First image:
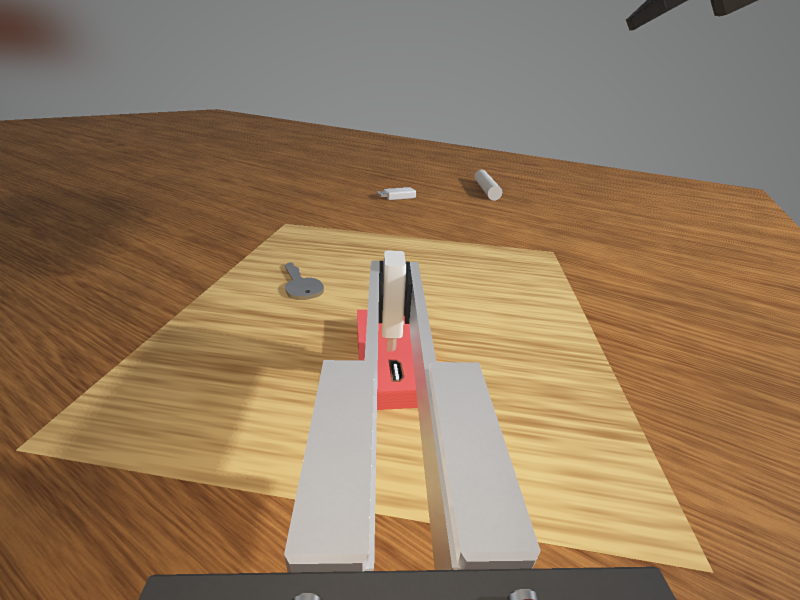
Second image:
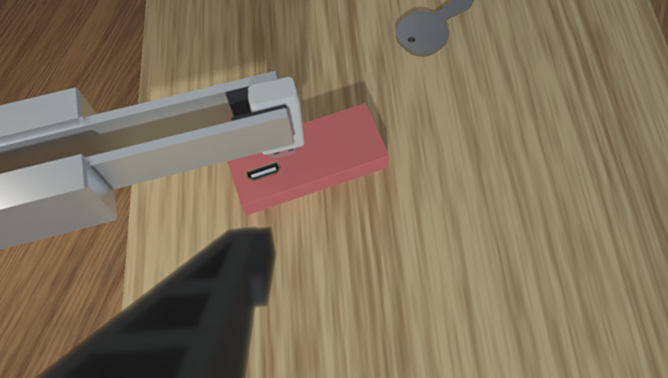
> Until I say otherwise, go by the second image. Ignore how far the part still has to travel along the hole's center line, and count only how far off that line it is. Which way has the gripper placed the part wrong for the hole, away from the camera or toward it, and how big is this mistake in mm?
Away from the camera, 2.2 mm.

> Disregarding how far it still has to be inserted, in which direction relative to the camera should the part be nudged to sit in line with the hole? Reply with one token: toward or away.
toward

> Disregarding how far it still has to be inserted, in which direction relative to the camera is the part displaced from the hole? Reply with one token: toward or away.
away

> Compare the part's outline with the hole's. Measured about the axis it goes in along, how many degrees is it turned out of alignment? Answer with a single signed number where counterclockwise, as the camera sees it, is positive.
-5 degrees

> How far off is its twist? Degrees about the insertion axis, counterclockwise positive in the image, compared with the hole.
-5

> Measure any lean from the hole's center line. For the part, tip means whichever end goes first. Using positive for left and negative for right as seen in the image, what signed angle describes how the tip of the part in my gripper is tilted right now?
2°

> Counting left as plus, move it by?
10.9 mm

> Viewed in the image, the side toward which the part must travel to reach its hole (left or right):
Left
